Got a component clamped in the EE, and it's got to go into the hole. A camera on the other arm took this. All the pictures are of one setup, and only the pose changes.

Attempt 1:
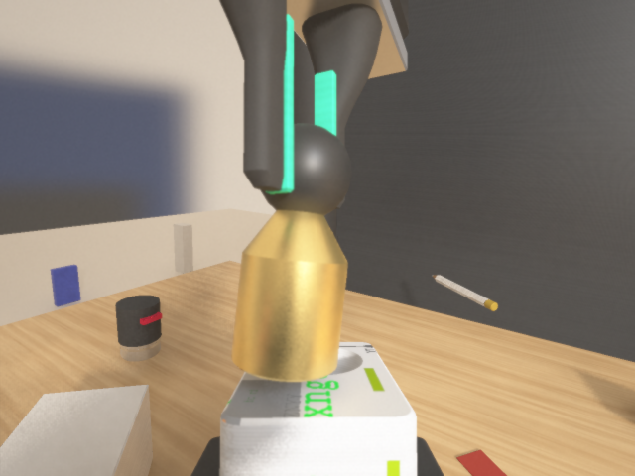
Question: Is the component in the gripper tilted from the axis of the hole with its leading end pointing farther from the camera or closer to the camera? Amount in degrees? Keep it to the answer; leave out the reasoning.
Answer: 2° farther
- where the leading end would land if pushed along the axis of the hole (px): (284, 384)

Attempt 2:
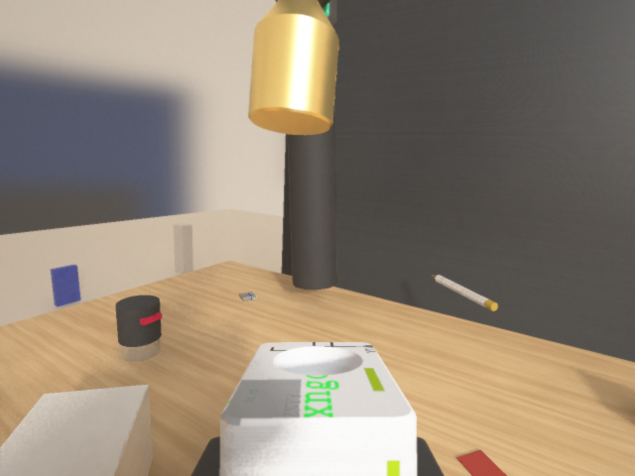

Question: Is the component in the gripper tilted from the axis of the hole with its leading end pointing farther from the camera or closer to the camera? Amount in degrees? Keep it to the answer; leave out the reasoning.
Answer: 4° farther
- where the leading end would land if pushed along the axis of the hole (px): (289, 359)

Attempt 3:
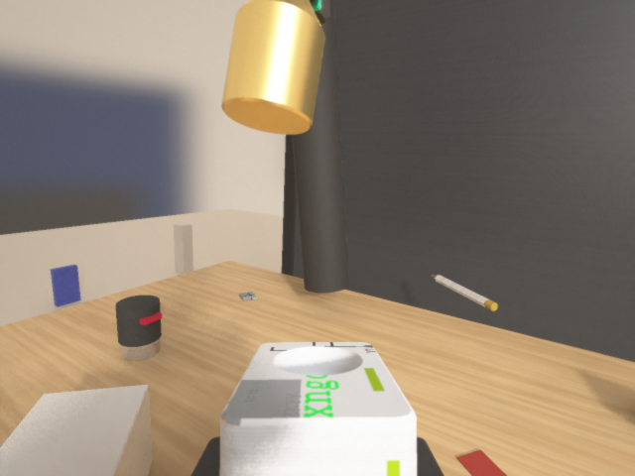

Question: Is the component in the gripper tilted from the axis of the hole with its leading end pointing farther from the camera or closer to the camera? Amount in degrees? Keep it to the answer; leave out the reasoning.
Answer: 2° farther
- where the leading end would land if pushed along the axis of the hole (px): (266, 368)

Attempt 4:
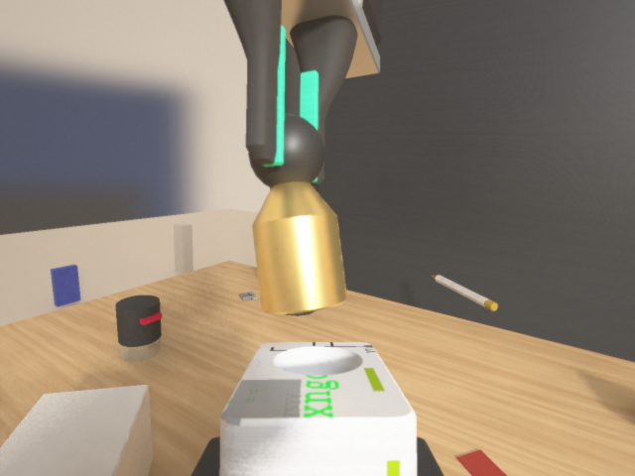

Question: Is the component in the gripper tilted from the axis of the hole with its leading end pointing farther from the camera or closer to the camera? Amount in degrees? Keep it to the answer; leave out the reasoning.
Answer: 0°
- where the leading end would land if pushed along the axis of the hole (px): (304, 359)

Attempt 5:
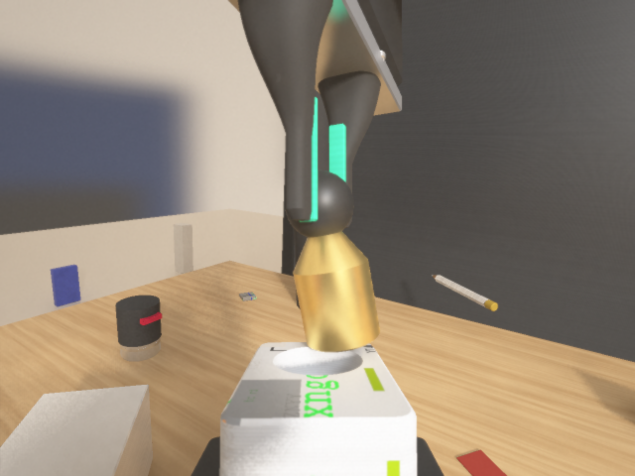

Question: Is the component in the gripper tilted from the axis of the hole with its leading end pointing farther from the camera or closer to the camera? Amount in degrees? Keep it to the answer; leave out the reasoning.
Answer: 7° farther
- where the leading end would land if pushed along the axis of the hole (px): (343, 345)

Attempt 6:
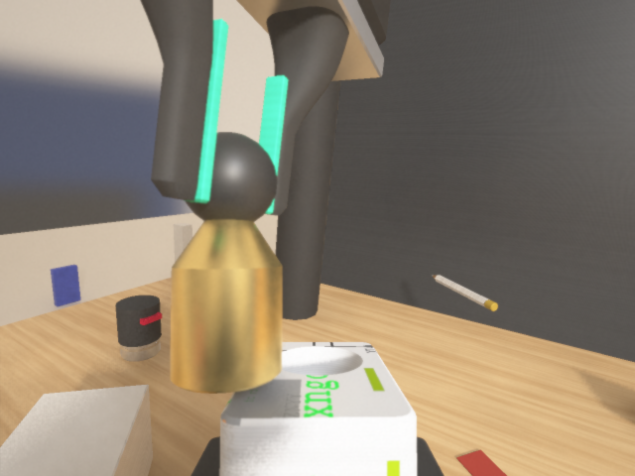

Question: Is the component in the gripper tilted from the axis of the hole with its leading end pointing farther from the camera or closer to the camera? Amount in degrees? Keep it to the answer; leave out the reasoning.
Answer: 0°
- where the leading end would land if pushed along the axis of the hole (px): (228, 387)

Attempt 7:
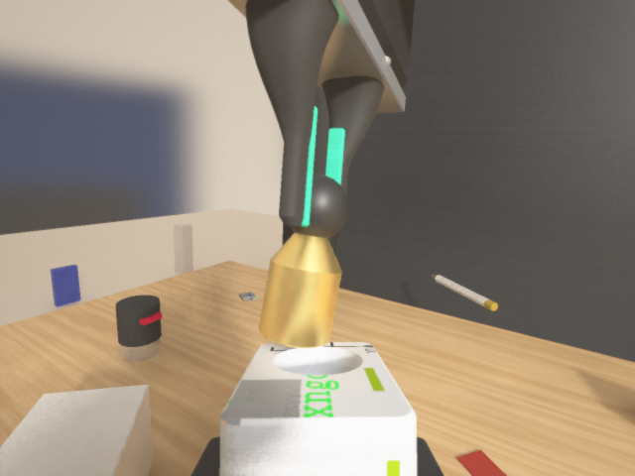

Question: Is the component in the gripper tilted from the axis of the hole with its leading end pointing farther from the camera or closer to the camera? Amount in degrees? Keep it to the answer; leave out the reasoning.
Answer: 5° farther
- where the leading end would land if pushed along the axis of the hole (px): (294, 341)

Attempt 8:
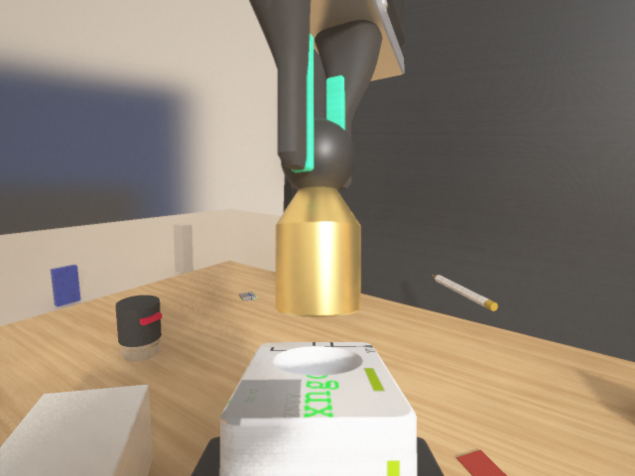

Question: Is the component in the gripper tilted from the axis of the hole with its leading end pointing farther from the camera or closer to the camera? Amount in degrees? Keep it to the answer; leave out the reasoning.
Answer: 0°
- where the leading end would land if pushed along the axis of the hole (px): (318, 359)
